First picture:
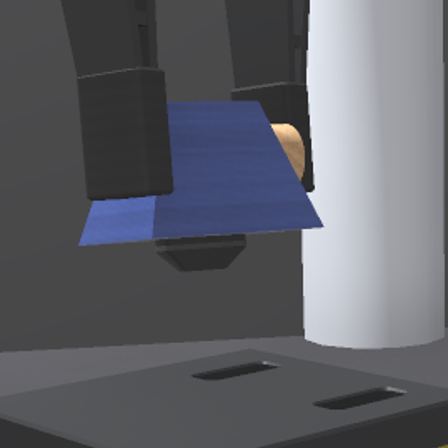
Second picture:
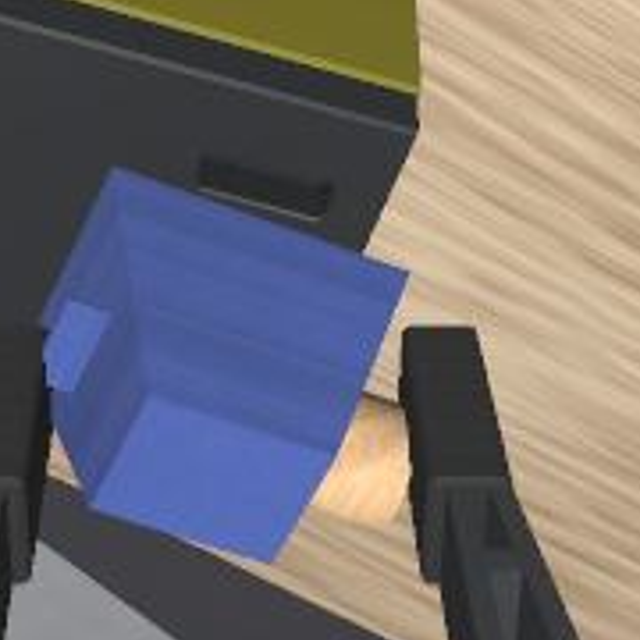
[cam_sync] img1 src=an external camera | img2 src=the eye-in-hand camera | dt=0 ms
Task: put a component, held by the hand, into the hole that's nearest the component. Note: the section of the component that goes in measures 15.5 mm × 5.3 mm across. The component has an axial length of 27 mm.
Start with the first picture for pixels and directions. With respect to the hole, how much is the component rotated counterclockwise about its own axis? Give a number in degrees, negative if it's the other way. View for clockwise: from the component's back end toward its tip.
-7

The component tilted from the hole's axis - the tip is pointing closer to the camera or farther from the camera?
closer

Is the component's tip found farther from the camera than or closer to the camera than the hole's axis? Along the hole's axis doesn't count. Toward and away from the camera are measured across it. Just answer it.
closer

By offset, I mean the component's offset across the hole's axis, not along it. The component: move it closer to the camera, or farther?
Farther

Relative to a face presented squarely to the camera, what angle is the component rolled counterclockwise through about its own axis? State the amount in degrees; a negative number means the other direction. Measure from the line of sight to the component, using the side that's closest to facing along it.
31

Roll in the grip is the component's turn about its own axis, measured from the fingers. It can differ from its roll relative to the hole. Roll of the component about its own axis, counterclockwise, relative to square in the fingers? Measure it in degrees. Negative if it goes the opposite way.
-23

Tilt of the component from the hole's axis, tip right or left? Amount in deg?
3° right

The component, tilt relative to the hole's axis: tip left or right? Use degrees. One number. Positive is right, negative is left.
3
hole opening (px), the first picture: x=237, y=370
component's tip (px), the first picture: x=203, y=270
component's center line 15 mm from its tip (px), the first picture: x=196, y=180
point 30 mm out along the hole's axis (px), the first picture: x=231, y=194
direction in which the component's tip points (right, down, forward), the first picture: [0.07, 0.99, 0.09]
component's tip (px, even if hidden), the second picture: x=214, y=277
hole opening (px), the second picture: x=264, y=186
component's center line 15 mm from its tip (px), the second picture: x=213, y=381
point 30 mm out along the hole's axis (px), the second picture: x=248, y=396
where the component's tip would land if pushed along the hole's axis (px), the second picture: x=227, y=163
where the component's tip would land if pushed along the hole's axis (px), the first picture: x=206, y=373

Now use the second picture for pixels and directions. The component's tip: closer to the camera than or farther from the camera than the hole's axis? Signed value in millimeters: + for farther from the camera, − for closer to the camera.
-2.9

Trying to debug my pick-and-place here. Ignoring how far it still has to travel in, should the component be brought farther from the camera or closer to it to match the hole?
Farther
